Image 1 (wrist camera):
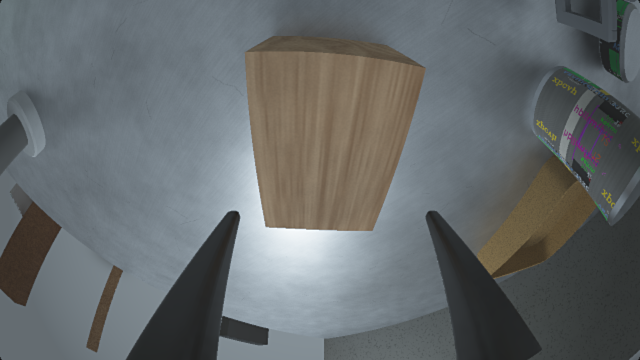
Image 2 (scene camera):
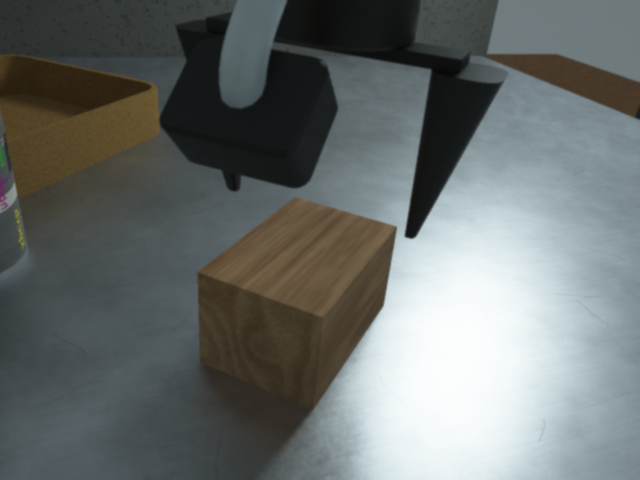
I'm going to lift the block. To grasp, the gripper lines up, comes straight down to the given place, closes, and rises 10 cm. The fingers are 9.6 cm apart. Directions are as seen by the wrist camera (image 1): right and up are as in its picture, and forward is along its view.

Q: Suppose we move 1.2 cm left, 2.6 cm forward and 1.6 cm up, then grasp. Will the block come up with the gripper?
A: Yes

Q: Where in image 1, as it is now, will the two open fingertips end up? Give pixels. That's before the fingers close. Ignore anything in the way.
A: (236, 182) and (391, 183)
